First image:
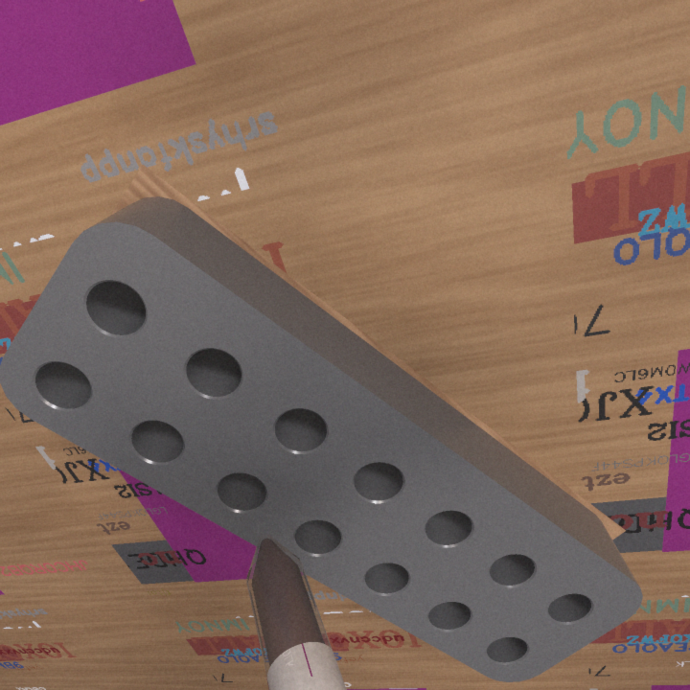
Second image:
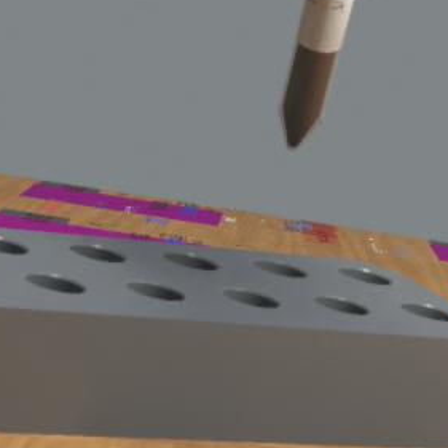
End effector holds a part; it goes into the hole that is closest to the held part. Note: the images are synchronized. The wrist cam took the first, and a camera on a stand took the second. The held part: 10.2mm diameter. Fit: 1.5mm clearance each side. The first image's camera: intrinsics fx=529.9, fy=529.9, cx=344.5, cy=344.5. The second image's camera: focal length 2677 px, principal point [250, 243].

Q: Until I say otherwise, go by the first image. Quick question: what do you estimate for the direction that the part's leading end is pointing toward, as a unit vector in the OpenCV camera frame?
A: [-0.32, -0.36, 0.88]
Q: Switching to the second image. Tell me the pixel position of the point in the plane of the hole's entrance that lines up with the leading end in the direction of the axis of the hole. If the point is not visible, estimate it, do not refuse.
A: [254, 294]
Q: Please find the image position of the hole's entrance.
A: [250, 297]
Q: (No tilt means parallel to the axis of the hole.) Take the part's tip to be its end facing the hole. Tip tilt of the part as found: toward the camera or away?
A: As found, the tip is tilted 19° away from the camera.
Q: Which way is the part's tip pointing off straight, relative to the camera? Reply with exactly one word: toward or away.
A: away
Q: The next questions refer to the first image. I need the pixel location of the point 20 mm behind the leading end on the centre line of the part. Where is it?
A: [289, 624]
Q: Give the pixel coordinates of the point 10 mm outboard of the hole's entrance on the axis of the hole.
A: [297, 456]
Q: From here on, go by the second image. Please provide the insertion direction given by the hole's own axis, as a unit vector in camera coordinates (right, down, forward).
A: [-0.24, 0.95, 0.22]
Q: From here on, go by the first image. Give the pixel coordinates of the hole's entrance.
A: [300, 431]
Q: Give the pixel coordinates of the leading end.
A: [265, 540]
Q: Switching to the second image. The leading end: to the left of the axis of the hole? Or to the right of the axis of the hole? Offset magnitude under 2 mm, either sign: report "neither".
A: neither
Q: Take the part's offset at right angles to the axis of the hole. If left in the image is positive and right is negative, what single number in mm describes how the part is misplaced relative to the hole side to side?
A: -1 mm
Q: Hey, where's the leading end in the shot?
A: [291, 147]
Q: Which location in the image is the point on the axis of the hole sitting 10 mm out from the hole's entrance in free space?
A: [260, 256]
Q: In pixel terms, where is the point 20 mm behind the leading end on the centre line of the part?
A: [310, 71]
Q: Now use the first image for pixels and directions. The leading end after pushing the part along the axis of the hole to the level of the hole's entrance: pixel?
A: [284, 432]
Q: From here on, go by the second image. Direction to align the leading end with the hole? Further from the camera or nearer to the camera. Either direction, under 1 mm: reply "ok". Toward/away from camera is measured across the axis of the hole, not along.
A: Nearer
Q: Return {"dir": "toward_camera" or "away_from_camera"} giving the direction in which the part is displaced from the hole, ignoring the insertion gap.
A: {"dir": "away_from_camera"}
